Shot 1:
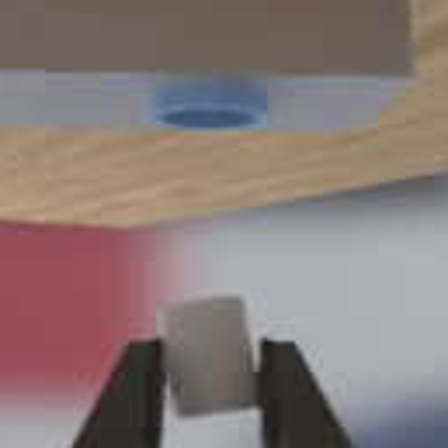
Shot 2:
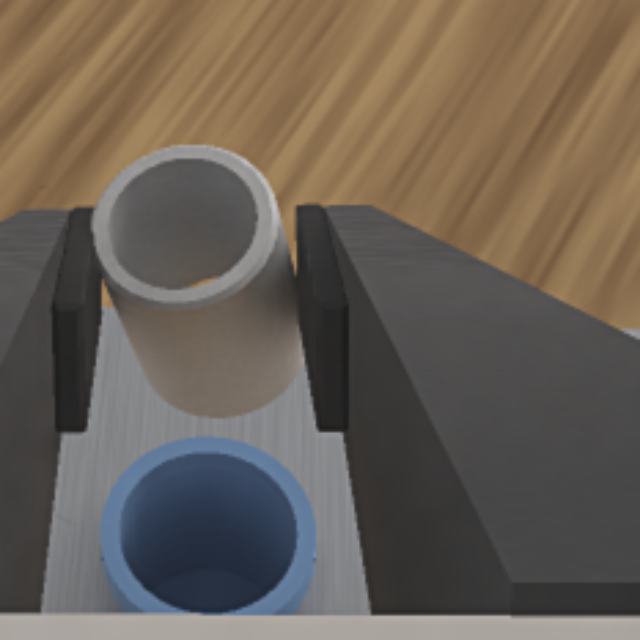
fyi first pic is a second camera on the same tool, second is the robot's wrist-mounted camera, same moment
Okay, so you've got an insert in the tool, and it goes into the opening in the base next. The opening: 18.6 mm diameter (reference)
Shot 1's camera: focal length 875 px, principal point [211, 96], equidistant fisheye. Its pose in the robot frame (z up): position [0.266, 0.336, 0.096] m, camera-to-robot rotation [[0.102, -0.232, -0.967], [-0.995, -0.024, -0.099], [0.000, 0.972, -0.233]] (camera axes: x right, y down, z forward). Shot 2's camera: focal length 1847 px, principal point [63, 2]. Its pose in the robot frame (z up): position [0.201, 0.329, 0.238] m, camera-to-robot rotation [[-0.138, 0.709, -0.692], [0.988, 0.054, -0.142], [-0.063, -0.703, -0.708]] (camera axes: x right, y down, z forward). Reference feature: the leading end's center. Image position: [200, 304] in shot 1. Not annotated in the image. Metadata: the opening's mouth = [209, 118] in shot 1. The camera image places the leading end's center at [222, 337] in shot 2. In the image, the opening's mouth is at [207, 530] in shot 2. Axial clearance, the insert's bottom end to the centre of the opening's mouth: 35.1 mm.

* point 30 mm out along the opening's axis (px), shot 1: [209, 277]
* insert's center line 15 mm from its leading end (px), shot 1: [213, 384]
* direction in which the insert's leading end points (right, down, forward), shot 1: [-0.16, -0.93, 0.34]
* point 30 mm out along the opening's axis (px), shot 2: [205, 369]
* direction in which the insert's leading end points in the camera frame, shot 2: [0.23, 0.60, 0.77]
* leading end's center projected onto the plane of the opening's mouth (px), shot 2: [223, 530]
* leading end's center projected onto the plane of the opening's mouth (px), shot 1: [200, 119]
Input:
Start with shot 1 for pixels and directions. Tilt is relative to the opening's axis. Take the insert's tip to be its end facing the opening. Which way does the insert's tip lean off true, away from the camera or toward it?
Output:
Away
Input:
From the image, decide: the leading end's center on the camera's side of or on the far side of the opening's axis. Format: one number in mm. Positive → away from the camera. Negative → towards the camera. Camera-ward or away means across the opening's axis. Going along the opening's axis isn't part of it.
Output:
0.1
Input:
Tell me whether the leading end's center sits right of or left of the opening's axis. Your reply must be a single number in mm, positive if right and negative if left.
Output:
-1.6
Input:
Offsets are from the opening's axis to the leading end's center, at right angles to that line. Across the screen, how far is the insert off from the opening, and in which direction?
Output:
1.6 mm to the left
